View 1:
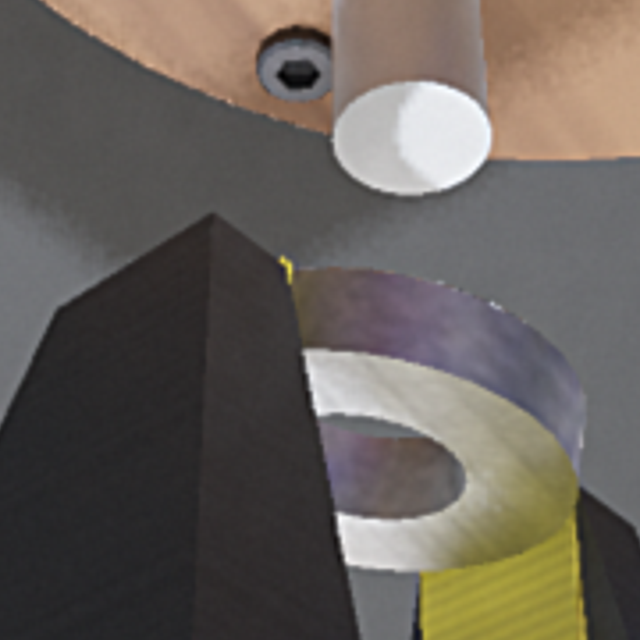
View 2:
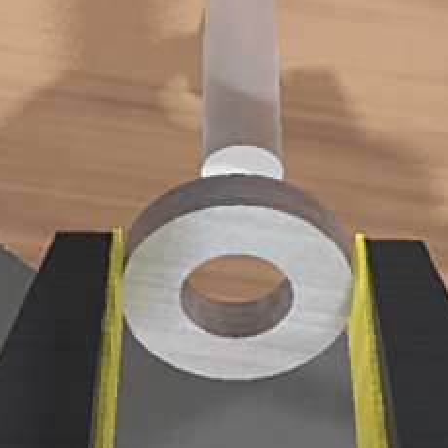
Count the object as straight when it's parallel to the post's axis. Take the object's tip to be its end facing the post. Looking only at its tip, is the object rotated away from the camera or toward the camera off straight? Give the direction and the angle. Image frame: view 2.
Away from the camera, 11.3°
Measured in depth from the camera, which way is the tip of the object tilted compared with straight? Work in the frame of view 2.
Away from the camera
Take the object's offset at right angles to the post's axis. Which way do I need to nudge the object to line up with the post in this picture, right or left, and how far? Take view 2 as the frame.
Right, 0.9 mm
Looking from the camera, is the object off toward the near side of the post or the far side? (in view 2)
Near side
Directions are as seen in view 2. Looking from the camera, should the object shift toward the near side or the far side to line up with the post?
Far side
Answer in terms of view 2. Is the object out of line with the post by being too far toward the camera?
Yes
